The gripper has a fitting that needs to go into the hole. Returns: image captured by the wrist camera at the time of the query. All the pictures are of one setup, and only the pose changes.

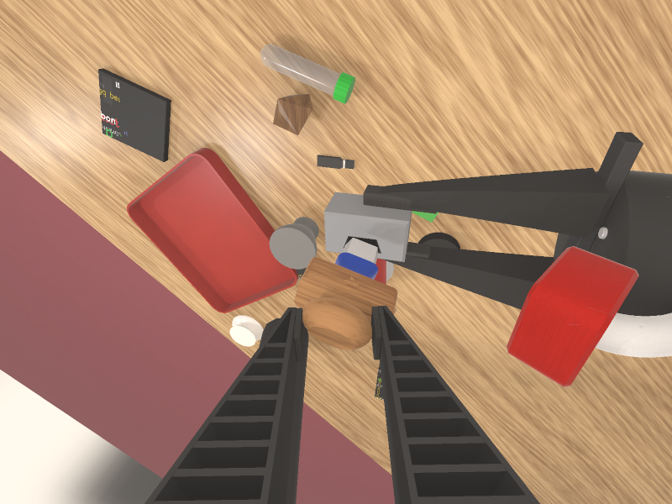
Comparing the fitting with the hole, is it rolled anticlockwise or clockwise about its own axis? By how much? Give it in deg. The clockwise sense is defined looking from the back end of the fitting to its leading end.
17.7 deg clockwise
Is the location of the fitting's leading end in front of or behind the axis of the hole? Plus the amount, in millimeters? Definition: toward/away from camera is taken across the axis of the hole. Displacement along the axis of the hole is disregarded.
4.6 mm in front
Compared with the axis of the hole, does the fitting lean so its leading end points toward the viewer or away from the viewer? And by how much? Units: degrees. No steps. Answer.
0.0 deg
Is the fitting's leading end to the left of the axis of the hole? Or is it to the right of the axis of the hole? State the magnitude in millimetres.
0.9 mm right
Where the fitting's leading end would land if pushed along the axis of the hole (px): x=366, y=238

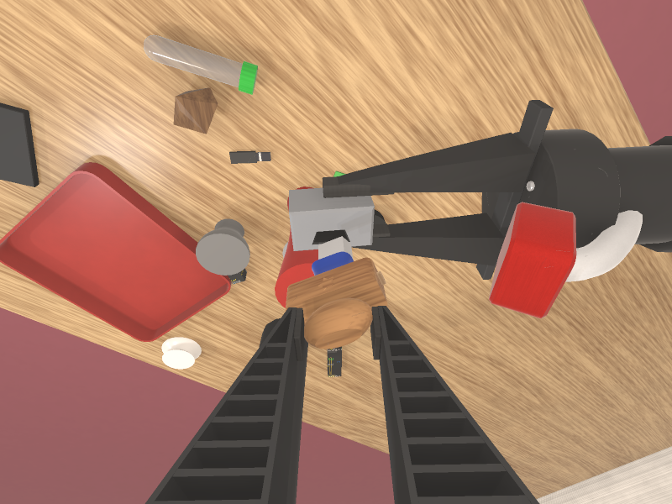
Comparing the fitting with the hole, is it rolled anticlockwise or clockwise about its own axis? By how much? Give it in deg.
22.2 deg anticlockwise
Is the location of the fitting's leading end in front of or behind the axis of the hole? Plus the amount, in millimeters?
2.5 mm in front
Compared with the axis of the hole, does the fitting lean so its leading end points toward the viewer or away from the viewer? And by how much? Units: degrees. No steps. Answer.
3.3 deg away
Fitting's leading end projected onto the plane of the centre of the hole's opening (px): x=330, y=233

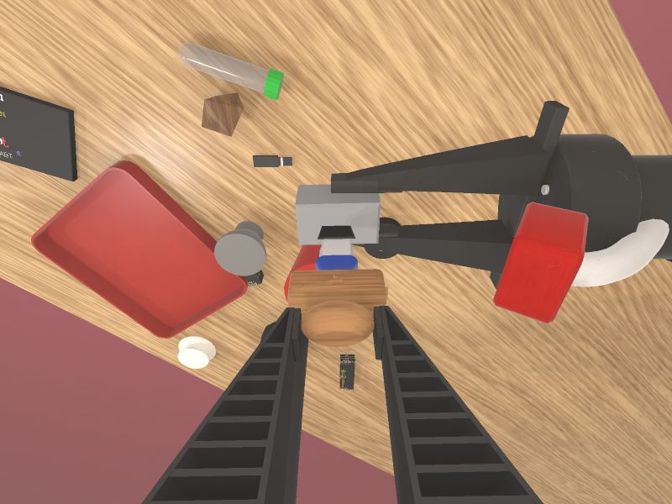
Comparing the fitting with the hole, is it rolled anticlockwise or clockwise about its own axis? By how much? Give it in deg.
0.0 deg
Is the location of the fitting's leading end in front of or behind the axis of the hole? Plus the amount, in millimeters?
0.0 mm
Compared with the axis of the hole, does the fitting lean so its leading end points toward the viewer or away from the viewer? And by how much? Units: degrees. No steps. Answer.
0.0 deg
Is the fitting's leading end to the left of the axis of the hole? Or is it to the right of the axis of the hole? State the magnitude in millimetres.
0.0 mm
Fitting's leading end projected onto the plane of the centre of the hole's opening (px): x=336, y=232

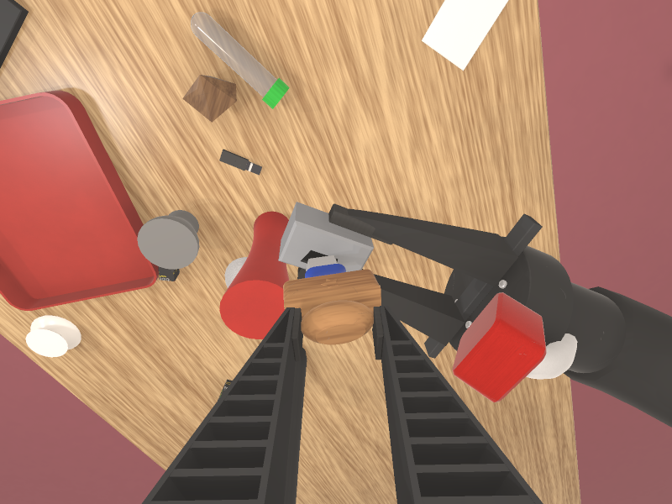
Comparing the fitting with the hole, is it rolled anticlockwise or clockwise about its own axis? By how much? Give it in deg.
27.3 deg anticlockwise
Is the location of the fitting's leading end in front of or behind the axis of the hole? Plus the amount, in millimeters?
0.1 mm in front
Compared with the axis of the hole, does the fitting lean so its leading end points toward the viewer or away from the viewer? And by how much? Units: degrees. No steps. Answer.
6.9 deg away
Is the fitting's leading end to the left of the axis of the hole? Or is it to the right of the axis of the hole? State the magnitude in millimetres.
0.0 mm
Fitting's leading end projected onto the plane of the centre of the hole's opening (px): x=321, y=260

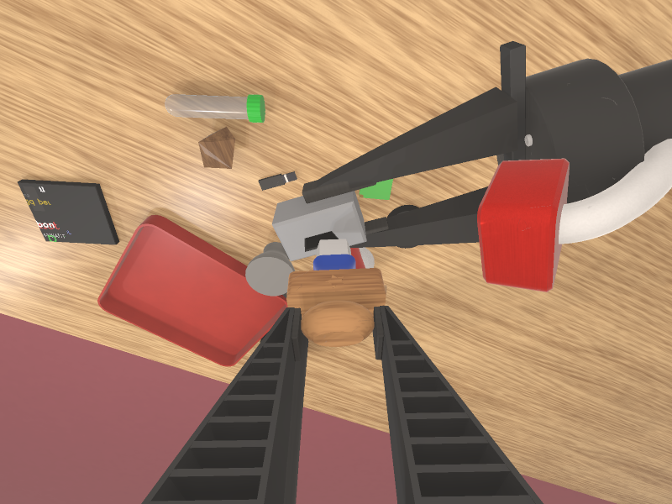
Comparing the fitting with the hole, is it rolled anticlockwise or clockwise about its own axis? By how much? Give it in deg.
16.5 deg clockwise
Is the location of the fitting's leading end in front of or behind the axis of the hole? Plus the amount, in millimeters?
2.9 mm in front
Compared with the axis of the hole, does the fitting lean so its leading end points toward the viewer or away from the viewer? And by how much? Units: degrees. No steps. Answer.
0.6 deg toward
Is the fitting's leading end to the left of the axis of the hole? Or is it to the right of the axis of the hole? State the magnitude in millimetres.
6.5 mm right
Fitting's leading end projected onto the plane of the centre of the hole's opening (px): x=333, y=236

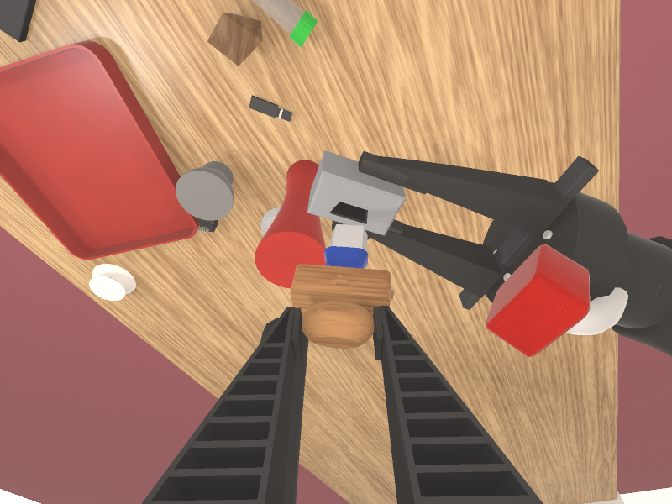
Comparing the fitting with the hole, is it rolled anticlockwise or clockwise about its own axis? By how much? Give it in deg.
20.7 deg anticlockwise
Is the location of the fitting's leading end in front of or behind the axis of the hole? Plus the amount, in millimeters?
1.6 mm behind
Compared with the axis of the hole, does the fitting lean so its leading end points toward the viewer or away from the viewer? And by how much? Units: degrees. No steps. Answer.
8.2 deg toward
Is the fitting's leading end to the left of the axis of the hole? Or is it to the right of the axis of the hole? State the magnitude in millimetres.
0.7 mm left
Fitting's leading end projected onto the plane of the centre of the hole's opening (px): x=349, y=215

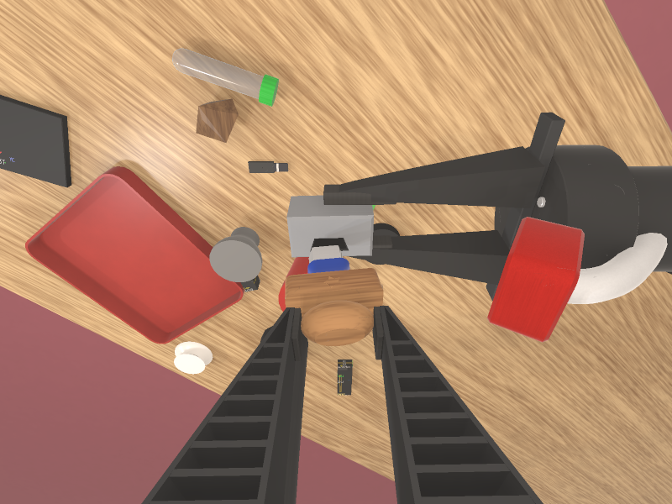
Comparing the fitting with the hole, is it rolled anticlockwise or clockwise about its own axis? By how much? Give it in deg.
0.0 deg
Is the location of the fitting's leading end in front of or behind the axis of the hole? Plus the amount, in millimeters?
0.1 mm behind
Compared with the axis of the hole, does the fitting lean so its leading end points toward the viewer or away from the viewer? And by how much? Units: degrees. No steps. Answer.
4.3 deg away
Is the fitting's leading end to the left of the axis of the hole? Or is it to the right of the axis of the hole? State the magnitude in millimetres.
1.9 mm left
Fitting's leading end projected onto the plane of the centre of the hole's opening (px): x=325, y=244
